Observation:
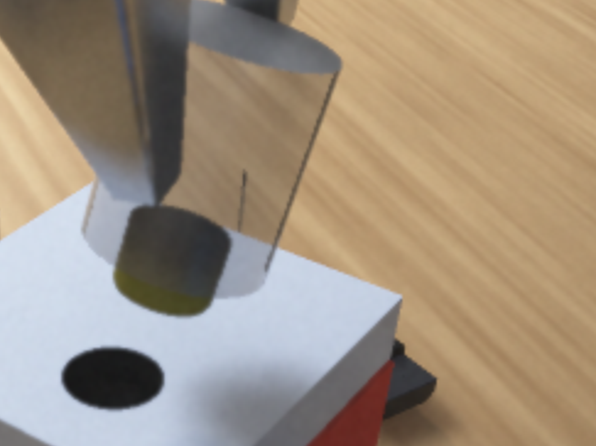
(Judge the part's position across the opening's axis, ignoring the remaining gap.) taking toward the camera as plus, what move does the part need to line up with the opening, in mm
+4.3 mm
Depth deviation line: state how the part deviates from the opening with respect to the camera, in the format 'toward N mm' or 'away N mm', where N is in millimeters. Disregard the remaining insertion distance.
away 4.3 mm
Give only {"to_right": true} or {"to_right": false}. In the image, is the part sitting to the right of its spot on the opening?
{"to_right": true}
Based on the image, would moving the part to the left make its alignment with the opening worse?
No
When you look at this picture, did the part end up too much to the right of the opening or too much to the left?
right
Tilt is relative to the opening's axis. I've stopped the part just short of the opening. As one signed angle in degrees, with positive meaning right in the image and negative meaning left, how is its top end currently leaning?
13°
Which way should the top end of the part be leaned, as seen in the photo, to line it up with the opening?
Left
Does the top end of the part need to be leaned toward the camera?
Yes
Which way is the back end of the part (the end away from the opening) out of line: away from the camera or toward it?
Away from the camera
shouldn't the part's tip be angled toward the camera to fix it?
no
